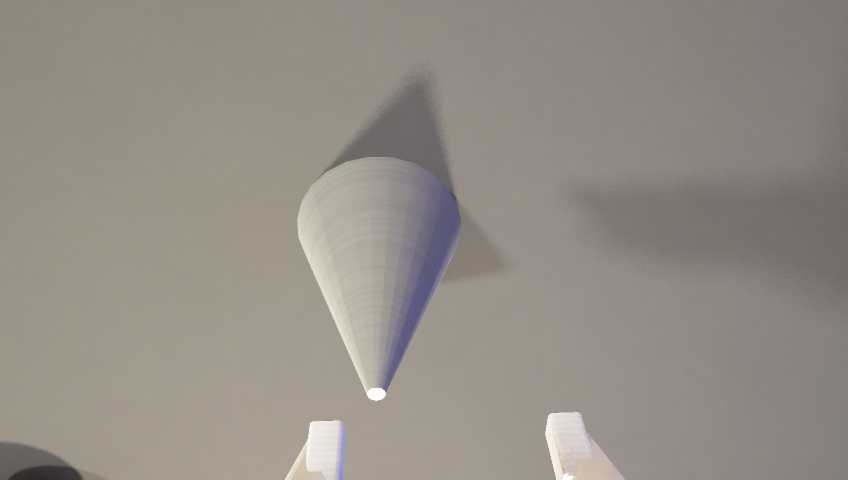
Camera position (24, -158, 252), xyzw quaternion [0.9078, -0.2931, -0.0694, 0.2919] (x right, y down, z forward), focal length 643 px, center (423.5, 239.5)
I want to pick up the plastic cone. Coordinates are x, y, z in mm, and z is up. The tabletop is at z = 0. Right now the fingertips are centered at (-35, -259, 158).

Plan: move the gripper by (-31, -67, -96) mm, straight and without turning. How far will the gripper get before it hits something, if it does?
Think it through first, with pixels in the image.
Path of the gripper's tip: (446, 426) to (456, 352)
Height above the table: 158 mm to 62 mm
After 76 mm, a finger hits the plastic cone at (375, 381).
Answer: About 76 mm
